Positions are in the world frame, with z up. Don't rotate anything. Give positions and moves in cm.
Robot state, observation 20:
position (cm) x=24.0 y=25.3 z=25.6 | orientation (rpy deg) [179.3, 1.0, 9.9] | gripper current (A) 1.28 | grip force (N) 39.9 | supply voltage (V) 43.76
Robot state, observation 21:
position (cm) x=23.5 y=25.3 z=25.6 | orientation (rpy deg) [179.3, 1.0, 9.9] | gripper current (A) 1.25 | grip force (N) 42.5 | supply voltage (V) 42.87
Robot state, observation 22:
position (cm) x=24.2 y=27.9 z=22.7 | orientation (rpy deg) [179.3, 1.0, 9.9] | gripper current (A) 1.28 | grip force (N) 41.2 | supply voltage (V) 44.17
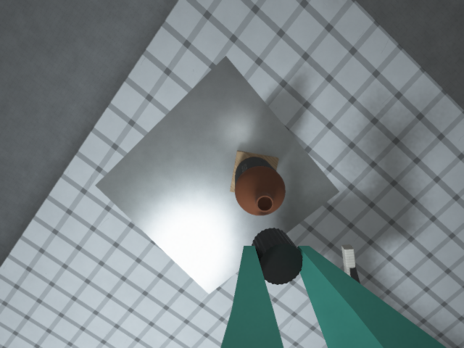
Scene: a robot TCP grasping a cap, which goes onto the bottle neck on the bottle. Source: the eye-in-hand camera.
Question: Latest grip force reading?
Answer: 41.2 N
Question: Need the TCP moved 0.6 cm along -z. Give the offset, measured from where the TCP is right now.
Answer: x=0.0 y=0.0 z=-0.6
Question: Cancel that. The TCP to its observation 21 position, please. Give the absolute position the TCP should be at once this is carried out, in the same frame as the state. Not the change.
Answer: x=23.5 y=25.3 z=25.6
